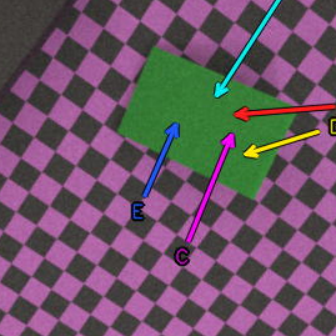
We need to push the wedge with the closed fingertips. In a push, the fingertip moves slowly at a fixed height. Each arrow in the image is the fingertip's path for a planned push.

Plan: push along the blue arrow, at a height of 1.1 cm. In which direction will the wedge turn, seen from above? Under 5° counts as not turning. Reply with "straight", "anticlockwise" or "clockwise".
clockwise
